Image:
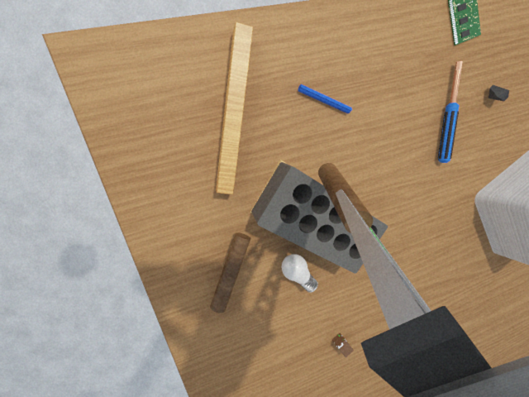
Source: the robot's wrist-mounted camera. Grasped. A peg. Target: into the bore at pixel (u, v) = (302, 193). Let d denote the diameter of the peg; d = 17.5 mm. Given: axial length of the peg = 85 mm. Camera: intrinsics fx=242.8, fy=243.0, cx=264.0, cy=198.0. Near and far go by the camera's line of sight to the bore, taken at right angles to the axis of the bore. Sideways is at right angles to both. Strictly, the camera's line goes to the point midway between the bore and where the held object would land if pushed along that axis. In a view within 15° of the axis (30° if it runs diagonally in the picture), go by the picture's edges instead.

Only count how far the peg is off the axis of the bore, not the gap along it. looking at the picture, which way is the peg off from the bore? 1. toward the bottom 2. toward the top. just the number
2

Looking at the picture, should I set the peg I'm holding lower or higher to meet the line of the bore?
lower

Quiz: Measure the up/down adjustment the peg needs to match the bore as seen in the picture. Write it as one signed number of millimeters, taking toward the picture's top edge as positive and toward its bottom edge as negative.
-28.7 mm

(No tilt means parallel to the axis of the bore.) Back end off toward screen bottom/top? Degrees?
Toward screen bottom, 16.7°

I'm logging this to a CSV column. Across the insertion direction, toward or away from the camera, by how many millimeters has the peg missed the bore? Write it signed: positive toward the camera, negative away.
-10.5

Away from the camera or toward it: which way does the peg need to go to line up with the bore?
toward

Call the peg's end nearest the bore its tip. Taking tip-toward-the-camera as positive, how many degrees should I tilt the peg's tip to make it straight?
5.1 degrees

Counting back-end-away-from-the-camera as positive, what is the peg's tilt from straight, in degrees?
-5.1 degrees
